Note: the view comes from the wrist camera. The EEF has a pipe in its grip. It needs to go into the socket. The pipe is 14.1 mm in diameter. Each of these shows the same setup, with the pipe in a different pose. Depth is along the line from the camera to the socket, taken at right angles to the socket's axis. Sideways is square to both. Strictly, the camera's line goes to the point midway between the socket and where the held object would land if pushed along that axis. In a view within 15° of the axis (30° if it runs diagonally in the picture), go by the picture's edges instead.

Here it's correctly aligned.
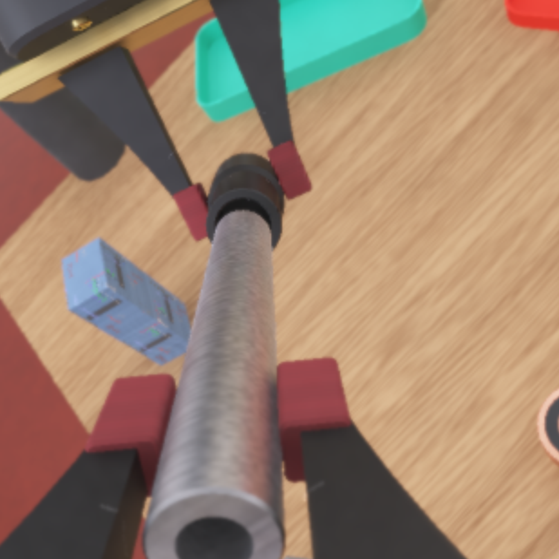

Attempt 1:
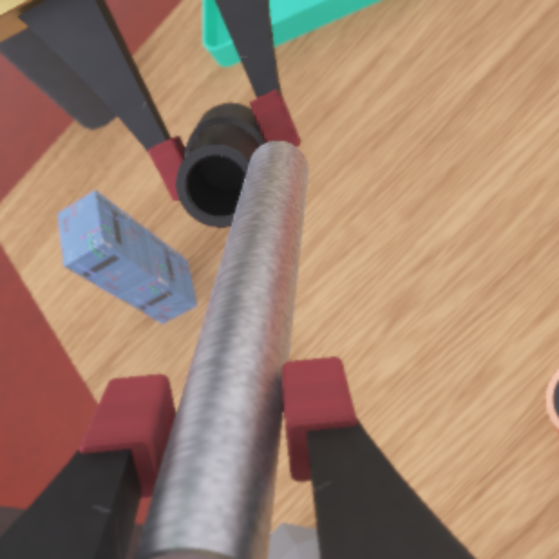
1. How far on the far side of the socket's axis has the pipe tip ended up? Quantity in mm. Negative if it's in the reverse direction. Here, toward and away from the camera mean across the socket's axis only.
-7.7
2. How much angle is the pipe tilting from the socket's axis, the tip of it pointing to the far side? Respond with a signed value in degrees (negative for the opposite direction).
-9

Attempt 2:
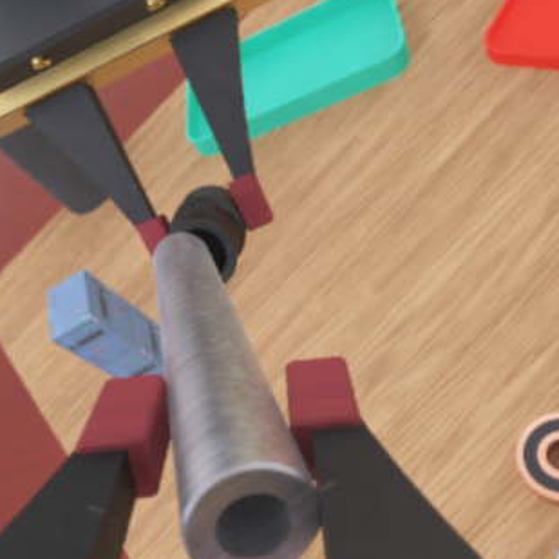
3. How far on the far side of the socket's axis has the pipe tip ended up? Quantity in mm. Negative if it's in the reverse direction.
-0.7
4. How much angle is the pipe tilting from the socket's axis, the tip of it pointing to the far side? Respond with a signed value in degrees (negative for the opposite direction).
5

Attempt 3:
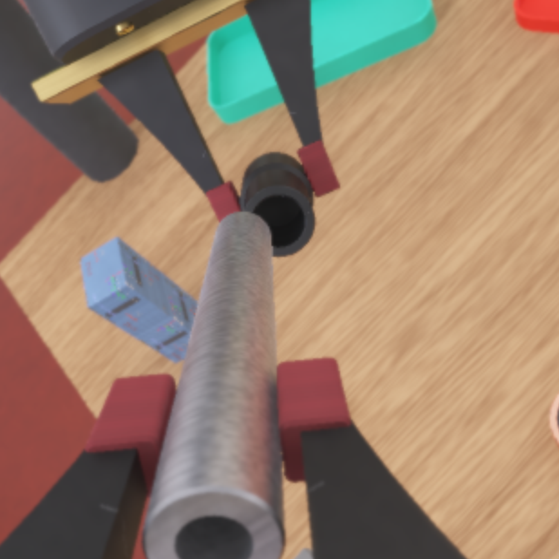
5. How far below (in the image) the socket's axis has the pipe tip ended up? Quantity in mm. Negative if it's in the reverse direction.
-0.5
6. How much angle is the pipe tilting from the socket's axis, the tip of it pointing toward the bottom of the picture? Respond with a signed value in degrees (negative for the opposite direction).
0
